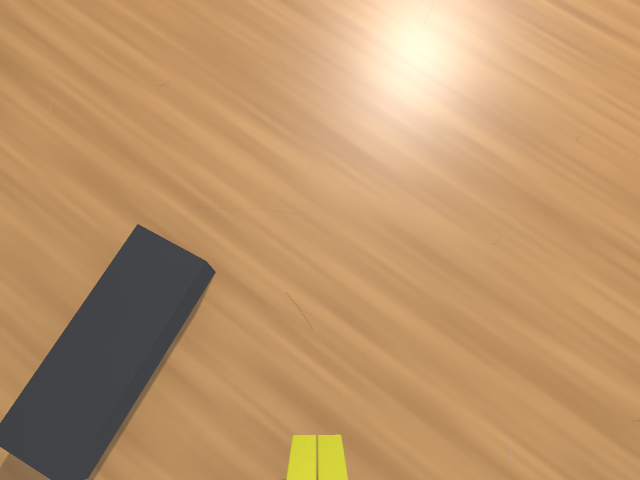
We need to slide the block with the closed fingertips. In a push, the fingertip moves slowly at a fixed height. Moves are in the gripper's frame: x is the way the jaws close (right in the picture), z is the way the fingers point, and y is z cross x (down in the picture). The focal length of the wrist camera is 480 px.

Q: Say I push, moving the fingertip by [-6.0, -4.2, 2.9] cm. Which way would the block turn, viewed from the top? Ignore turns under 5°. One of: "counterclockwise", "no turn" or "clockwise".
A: counterclockwise
